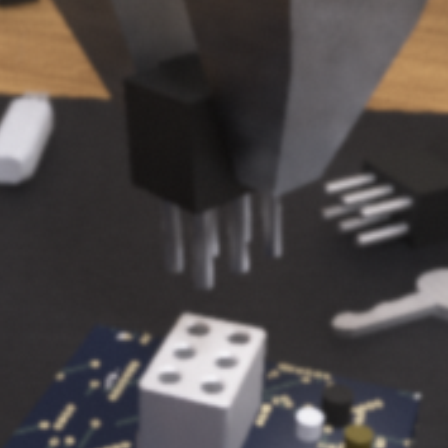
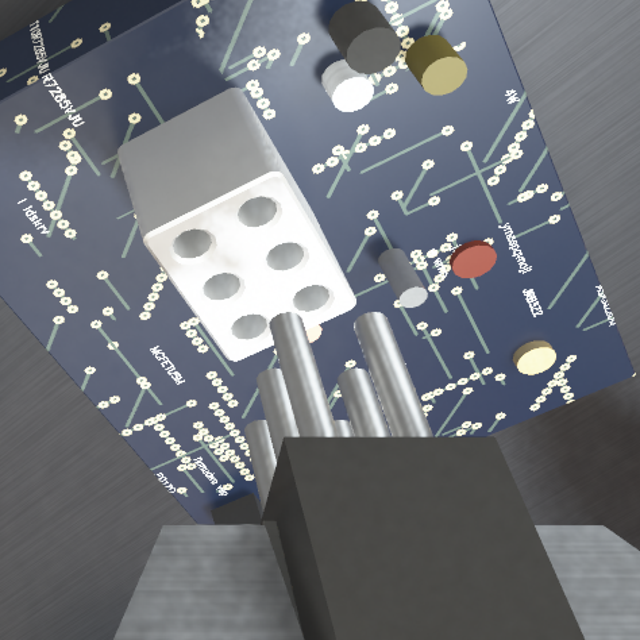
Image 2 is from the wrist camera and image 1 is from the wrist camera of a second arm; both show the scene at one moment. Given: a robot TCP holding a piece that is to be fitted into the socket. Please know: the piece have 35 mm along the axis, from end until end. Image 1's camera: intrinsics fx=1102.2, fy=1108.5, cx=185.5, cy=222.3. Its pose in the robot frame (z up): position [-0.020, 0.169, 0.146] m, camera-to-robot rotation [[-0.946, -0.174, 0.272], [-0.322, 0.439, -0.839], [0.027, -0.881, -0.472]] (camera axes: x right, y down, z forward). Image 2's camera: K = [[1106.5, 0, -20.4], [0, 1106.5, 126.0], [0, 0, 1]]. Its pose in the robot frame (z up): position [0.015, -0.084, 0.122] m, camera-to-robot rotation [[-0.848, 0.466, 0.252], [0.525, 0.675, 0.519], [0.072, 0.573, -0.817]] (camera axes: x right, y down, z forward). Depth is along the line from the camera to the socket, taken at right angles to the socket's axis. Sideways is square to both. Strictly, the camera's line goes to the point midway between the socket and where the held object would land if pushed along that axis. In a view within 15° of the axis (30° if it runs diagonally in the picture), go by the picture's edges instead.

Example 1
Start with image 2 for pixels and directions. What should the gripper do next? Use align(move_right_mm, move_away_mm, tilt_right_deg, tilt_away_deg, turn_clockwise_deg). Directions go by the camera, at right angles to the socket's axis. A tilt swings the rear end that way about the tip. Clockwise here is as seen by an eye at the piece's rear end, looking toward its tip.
align(-1.5, 3.1, 5, -1, -32)
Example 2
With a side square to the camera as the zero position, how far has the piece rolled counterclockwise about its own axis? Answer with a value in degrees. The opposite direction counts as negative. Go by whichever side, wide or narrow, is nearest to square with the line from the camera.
-21
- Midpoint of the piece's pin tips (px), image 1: [223, 260]
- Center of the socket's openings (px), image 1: [204, 356]
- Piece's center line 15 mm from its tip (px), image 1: [220, 183]
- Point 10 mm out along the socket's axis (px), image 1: [206, 309]
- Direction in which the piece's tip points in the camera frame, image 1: [0.05, 0.89, 0.45]
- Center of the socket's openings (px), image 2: [254, 274]
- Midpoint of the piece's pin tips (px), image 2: [312, 378]
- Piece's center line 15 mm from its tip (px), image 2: [353, 513]
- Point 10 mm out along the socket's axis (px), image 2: [279, 338]
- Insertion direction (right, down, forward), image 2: [-0.07, -0.57, 0.82]
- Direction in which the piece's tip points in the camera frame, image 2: [0.00, -0.61, 0.79]
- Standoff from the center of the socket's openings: 18.9 mm
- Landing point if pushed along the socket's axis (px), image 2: [259, 251]
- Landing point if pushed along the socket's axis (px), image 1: [219, 349]
